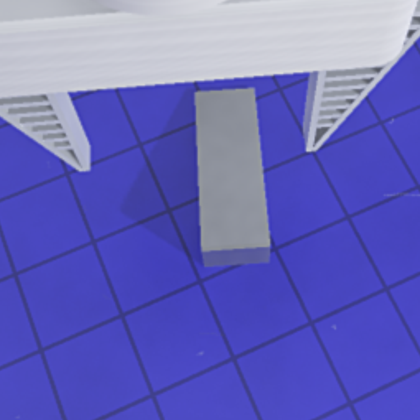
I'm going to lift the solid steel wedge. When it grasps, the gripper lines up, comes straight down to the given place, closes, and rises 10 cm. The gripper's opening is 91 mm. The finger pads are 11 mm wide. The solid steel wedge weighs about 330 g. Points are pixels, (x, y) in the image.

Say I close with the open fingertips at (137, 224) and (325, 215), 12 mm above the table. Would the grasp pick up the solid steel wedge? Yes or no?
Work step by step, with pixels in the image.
Way in: clear.
The fingers overlap it by 10 mm from their tips.
Width at the pads: 31 mm
Once gripped, the pads press on it head-on.
Weight: about 330 g
Center of mass: (231, 191), 16 mm horizontally from the middle of where it's gripped
The pads can hold that.
Answer: Yes
